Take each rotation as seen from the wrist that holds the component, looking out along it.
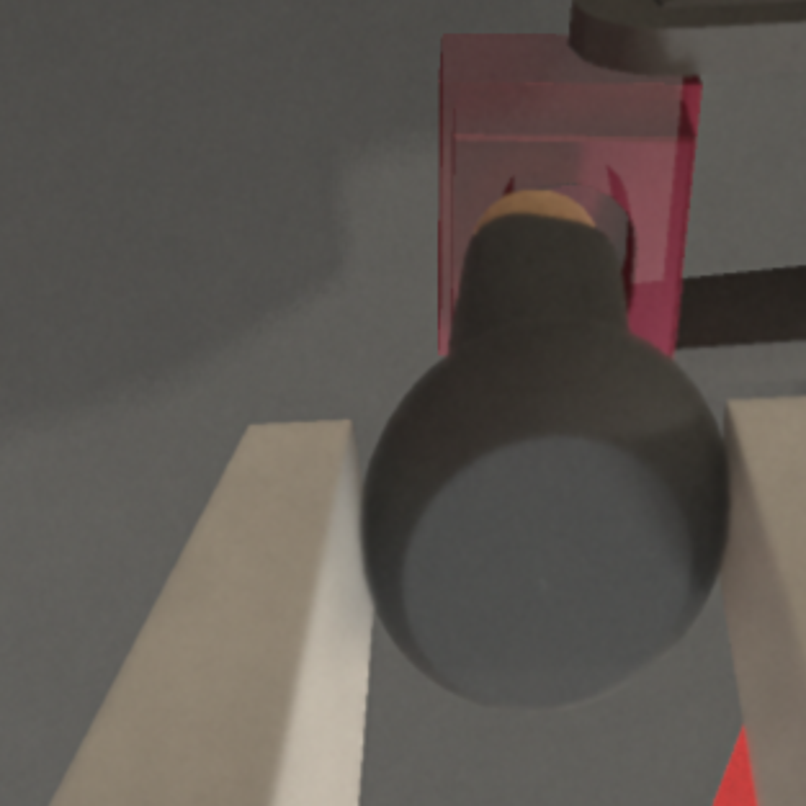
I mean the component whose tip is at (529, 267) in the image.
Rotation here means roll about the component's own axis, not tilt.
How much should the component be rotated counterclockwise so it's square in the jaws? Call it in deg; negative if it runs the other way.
+13.5
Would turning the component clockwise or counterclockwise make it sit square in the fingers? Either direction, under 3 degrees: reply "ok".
counterclockwise
